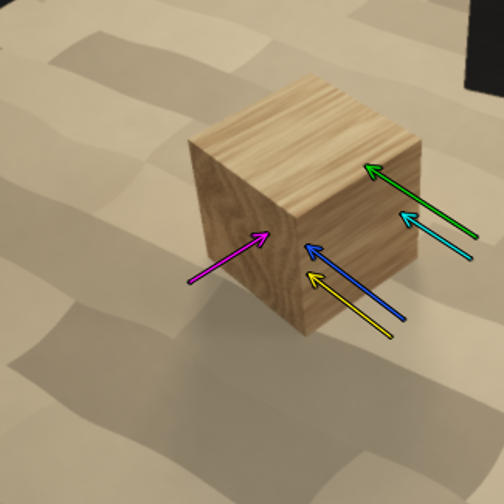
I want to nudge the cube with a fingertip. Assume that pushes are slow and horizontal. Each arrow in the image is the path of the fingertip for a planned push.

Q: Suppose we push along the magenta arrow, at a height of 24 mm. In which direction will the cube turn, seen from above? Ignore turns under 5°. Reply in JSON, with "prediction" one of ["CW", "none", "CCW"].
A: {"prediction": "none"}
